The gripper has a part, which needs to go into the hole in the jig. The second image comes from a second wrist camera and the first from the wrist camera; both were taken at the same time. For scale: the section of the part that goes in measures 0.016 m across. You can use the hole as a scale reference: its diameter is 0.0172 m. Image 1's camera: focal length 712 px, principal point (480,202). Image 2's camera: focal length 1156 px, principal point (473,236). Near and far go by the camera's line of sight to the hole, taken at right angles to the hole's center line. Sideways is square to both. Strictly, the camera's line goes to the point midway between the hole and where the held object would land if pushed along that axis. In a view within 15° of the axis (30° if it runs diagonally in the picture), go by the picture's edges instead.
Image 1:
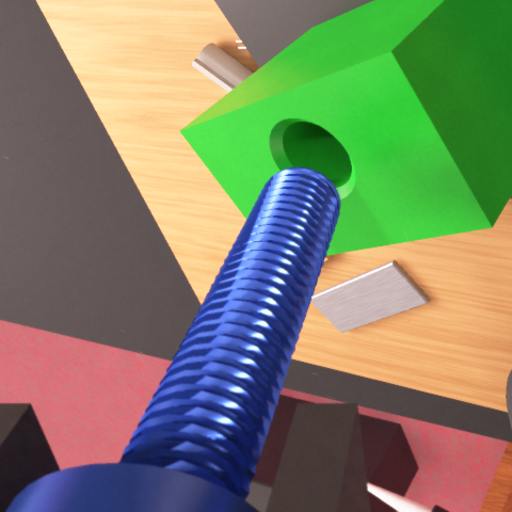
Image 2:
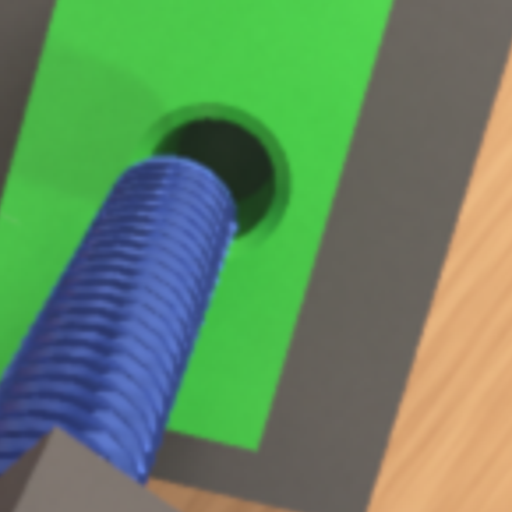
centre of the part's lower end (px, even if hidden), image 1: (302,199)
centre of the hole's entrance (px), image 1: (311,160)
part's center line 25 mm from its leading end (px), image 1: (271,272)
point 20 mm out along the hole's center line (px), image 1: (255,218)
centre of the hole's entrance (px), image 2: (210,182)
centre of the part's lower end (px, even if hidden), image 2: (173,210)
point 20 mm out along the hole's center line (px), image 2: (201,199)
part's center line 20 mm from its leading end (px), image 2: (132,301)
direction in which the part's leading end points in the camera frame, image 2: [0.00, -0.51, 0.86]
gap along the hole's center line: 11 mm
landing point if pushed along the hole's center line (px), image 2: (180,201)
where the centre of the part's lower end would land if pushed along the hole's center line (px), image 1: (330,169)
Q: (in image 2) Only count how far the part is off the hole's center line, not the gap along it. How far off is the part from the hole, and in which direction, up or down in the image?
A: 2 mm down
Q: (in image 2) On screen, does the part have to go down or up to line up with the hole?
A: Up
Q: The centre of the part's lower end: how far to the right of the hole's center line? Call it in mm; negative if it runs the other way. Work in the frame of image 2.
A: -4
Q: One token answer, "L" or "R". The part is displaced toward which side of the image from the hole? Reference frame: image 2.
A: L
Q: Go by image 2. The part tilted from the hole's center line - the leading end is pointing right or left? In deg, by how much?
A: right, 9°
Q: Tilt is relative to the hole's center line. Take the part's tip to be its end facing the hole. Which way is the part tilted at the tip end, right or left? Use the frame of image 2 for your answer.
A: Right
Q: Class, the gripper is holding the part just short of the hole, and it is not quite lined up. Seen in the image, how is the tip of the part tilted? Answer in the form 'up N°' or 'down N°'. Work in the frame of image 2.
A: up 22°
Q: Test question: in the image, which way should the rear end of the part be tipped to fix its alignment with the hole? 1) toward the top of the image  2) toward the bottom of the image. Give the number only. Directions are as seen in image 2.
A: 1
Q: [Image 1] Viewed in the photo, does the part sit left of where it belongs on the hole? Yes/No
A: No
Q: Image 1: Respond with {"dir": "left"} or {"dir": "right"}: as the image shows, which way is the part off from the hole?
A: {"dir": "right"}
